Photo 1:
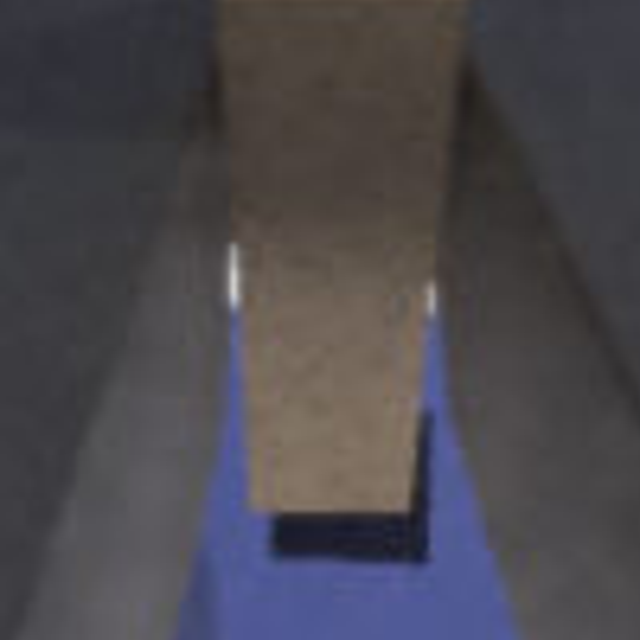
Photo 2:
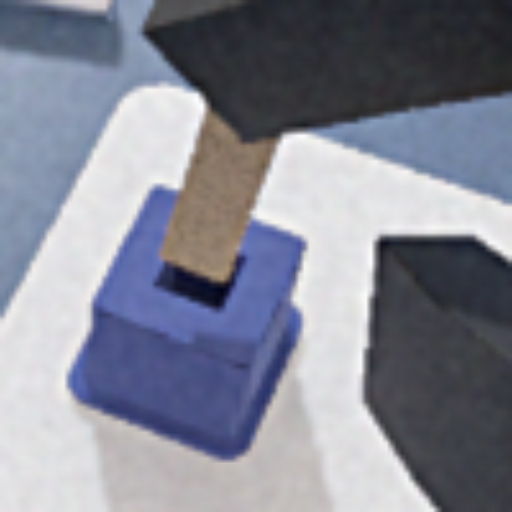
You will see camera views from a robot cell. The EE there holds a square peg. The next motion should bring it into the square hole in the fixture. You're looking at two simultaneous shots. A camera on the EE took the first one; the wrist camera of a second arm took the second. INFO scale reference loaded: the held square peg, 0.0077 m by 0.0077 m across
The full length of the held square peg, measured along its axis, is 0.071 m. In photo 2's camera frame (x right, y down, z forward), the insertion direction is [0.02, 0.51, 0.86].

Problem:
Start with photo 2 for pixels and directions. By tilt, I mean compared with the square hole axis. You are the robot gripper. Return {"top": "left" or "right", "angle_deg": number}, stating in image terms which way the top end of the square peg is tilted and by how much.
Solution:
{"top": "right", "angle_deg": 5}

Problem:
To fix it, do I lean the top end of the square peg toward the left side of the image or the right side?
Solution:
Left side

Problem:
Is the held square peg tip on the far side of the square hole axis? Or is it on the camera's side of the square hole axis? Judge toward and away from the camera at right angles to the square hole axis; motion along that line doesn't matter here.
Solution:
Camera's side

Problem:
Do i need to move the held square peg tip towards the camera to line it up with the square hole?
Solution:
No

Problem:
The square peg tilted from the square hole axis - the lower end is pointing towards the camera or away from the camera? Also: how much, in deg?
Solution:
1 degree away

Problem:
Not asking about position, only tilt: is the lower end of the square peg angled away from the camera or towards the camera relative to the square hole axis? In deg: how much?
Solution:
1 degree away
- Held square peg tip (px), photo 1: (329, 437)
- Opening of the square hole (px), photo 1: (350, 484)
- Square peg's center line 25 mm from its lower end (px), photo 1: (332, 291)
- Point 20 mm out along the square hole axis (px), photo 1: (356, 342)
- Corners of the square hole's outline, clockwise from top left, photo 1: (274, 405), (434, 412), (428, 565), (265, 558)
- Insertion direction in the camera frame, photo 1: [-0.01, 0.41, 0.91]
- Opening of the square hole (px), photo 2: (200, 271)
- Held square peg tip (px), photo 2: (202, 244)
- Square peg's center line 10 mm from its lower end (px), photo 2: (220, 193)
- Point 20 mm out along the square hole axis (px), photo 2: (219, 164)
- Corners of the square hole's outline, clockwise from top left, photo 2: (180, 231), (247, 256), (221, 312), (152, 286)
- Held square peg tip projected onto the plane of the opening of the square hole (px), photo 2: (196, 279)
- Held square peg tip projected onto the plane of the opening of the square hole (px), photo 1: (328, 483)
